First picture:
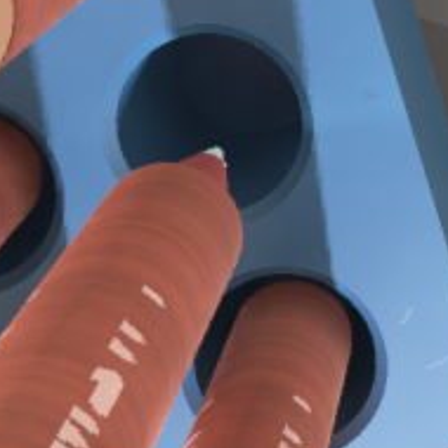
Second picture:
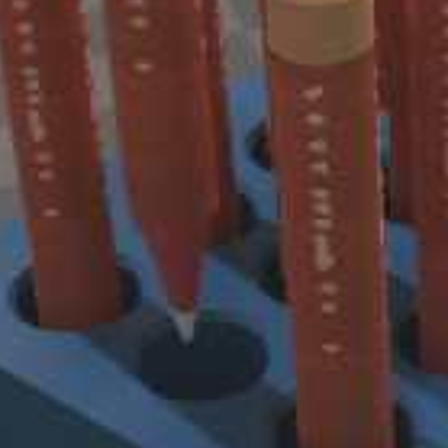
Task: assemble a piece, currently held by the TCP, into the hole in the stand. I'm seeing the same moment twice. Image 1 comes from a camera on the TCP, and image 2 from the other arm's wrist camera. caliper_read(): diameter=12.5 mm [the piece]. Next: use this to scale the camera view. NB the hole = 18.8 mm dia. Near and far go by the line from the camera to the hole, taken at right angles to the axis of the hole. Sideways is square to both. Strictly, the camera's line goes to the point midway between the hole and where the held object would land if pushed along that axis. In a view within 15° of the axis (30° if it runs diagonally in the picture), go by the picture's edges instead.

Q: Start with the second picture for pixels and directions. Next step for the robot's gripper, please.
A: It's lined up and straight, so slide it straight in.
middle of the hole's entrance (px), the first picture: (207, 127)
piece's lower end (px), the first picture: (216, 153)
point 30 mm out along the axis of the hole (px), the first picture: (139, 234)
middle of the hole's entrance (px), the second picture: (203, 353)
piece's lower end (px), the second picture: (187, 338)
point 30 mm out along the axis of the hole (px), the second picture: (184, 173)
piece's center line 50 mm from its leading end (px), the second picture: (153, 22)
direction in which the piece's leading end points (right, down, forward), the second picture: [0.06, 0.87, 0.50]
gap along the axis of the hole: 2.1 mm
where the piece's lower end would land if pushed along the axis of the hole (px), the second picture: (188, 350)
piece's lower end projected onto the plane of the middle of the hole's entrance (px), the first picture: (220, 147)
